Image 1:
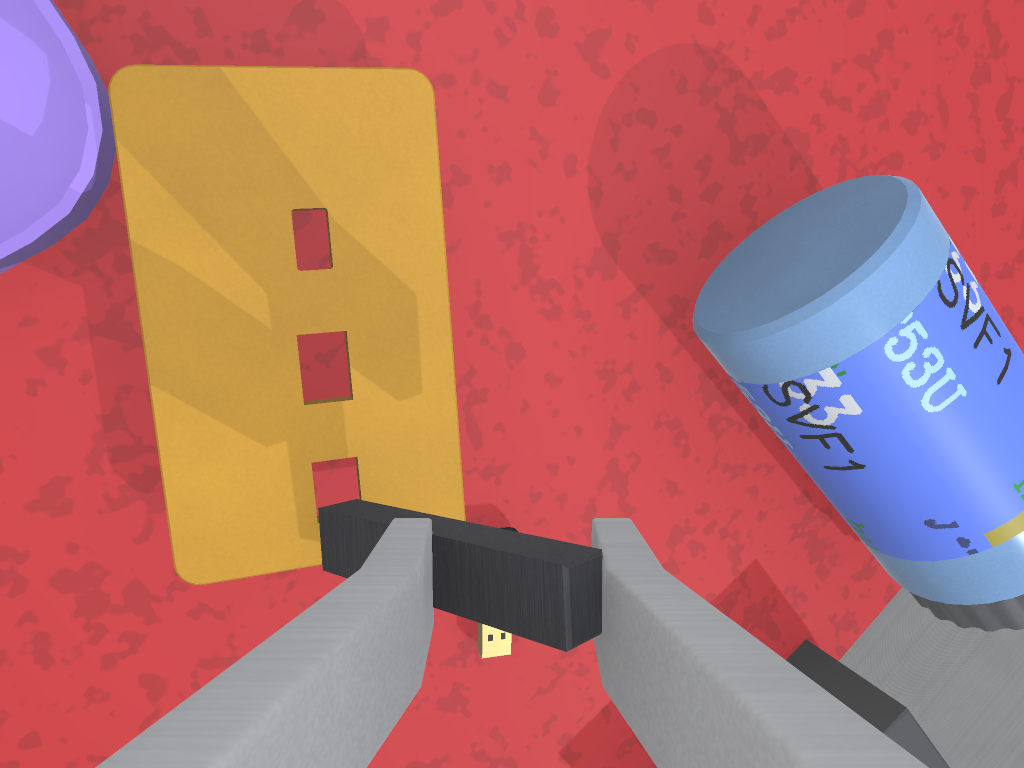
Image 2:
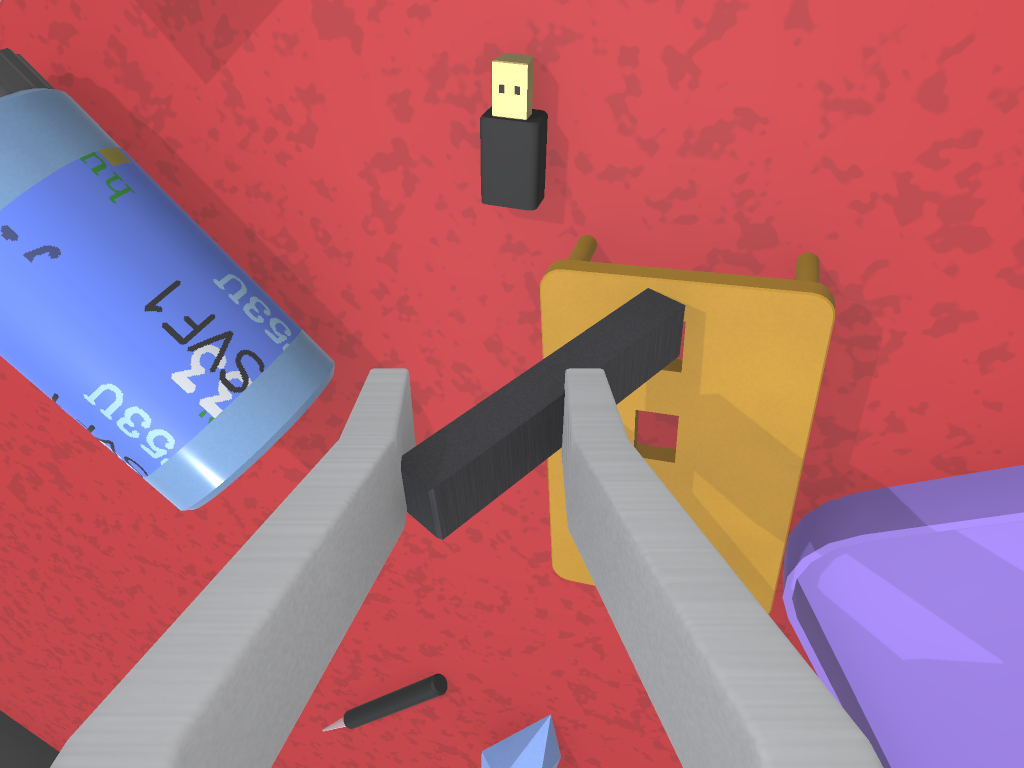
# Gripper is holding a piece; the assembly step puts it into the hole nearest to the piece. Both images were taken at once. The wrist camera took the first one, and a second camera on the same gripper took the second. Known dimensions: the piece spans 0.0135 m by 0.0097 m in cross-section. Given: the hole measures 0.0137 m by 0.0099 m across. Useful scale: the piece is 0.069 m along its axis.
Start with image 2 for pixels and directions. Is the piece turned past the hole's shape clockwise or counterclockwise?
clockwise

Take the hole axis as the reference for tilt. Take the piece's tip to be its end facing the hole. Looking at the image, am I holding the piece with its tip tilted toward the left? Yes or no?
No

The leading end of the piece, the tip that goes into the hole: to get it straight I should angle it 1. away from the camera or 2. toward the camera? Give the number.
1

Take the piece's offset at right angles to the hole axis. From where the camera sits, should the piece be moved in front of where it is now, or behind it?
behind
